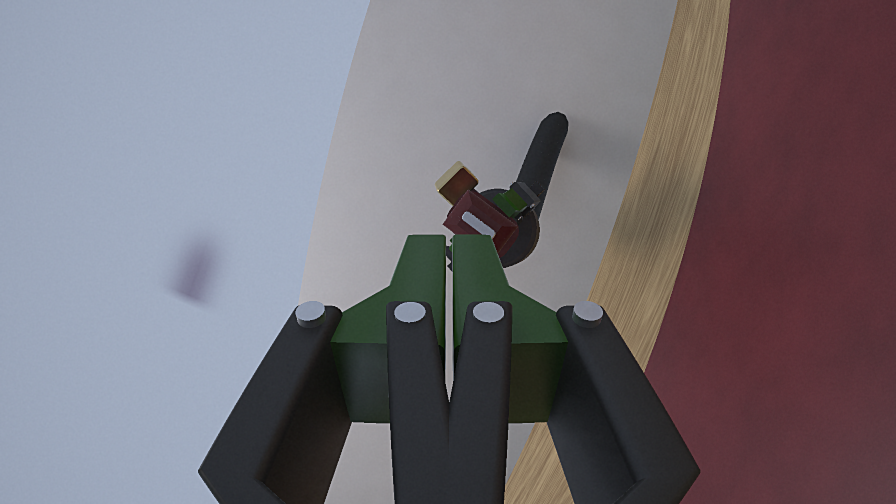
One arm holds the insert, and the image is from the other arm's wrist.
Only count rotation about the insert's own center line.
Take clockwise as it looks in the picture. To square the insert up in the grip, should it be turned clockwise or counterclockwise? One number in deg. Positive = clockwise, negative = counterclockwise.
10
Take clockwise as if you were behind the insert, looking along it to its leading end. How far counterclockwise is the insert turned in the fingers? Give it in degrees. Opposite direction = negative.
-10
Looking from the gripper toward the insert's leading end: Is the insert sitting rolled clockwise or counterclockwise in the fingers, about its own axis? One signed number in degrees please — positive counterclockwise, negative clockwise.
-10
